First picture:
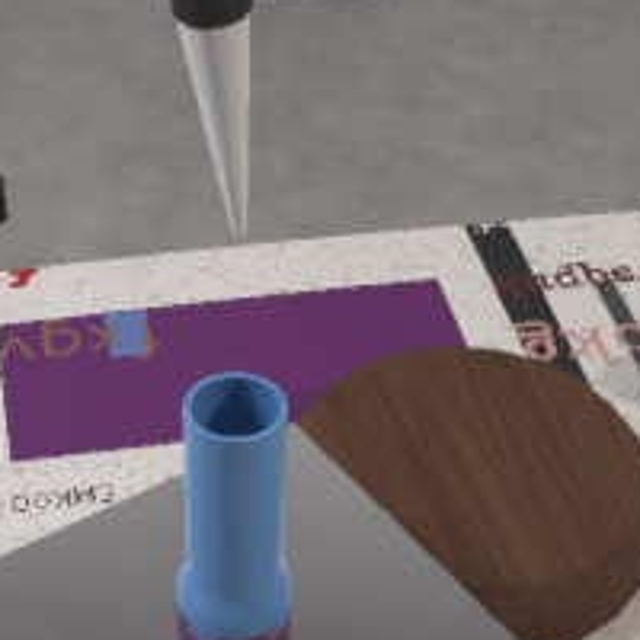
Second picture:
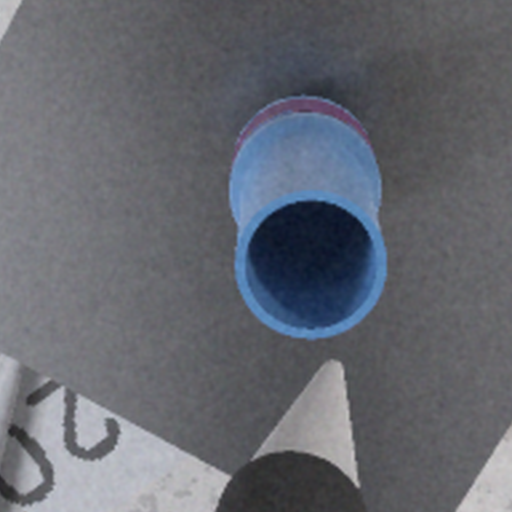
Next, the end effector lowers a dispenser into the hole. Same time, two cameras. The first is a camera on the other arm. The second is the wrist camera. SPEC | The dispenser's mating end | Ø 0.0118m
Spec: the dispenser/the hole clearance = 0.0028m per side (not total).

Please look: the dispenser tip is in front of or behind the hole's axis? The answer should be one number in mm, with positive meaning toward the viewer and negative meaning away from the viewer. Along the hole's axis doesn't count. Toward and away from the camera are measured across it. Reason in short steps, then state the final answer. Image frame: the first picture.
The first picture: tip at (239, 232), hole at (235, 406)
The second picture: tip at (332, 370), hole at (310, 265)
Let g be the gap along the axis, d the offset away from the first picture's camera, and s the offset to the right in the first picture
s ≈ 0.7 mm
In the first picture it looks 30.0 mm out along the axis: 0.75 g + 0.66 d = 30.0
In the second picture it looks 11.4 mm out along the axis: 0.23 g - 0.91 d - 0.36 s = 11.4
Solving: g = 41.9 mm, d = -2.2 mm
So: 2.2
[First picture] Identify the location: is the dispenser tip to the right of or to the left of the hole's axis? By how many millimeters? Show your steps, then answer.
Tip at (239, 232), hole at (235, 406)
Gap along the axis ≈ 41.9 mm
Pushed straight in, it lands at (239, 414)
Its miss has a component of 3.7 px to the right
Scale that way ≈ 5.29 px/mm
Offset = 3.7 / 5.29 = 0.7 mm
So: 0.7 mm right
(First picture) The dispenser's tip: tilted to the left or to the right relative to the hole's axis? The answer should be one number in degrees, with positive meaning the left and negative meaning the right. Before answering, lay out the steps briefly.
Tip at (239, 232)
30 mm back along its center line: (221, 80)
If it were straight, that would be at (240, 82)
The difference has a component of 18.8 px to the left
At about 6.19 px/mm, that's 18.8 / 6.19 = 3.0 mm
Its back end leans asin(3.0 / 30) = 6° that way, so its tip points to the right
So: -6
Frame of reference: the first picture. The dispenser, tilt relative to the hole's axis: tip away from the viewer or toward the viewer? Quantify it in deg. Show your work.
If it were straight, the dispenser would be seen about 55° from end-on
It's seen about 57° from end-on
Its back end leans 57 - 55 = 2° away from the viewer, so its tip points toward the viewer
So: 2° toward
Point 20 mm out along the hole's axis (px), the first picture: (235, 324)
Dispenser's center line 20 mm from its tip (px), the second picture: (316, 431)
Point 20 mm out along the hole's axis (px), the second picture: (313, 304)
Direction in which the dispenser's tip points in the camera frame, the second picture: [0.12, -0.25, 0.96]
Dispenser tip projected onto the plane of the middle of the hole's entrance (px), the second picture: (322, 277)
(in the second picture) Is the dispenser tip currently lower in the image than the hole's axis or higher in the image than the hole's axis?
Lower
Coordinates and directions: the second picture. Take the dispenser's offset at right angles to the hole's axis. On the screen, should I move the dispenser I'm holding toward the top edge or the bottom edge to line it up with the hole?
top
